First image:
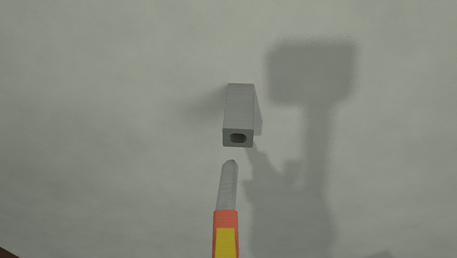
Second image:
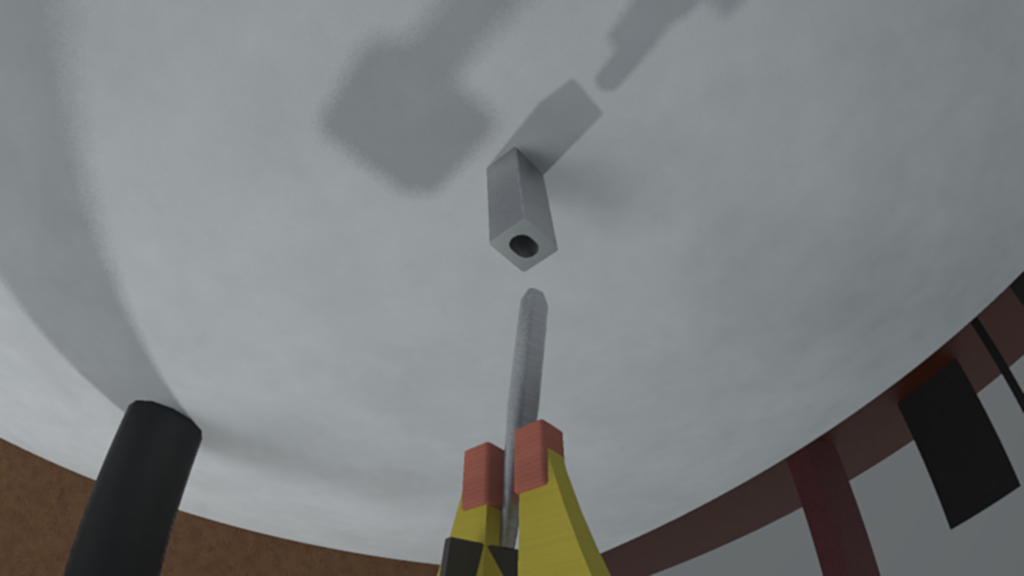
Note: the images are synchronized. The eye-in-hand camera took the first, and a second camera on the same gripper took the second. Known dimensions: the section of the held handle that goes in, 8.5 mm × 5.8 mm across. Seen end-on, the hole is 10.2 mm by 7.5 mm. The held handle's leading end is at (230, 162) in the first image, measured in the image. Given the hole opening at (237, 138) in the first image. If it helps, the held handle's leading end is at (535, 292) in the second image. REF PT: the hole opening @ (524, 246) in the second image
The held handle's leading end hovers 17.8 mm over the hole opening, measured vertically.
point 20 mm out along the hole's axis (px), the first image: (236, 165)
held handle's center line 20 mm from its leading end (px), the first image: (227, 188)
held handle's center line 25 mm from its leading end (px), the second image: (527, 371)
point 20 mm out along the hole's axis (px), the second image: (529, 293)
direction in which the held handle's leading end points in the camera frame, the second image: [0.11, -0.81, 0.58]
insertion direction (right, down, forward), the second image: [-0.06, -0.71, 0.70]
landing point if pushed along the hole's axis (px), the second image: (530, 251)
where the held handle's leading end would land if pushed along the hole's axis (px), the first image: (232, 138)
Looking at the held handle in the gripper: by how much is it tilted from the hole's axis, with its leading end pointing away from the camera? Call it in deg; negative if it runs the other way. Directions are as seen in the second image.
-8
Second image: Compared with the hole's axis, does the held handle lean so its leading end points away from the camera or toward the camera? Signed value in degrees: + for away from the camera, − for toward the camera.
-8
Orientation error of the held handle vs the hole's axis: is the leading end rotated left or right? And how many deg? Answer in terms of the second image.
right, 11 degrees
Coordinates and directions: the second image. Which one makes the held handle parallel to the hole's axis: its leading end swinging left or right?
left
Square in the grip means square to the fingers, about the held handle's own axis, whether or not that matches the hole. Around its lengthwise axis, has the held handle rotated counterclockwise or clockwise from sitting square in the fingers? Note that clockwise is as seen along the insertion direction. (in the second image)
counterclockwise
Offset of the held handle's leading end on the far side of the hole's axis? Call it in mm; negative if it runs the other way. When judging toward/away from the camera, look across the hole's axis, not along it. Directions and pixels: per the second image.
2
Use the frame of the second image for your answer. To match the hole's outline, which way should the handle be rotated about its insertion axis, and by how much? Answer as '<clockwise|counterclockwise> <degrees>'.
clockwise 15
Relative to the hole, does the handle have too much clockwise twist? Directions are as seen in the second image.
No.
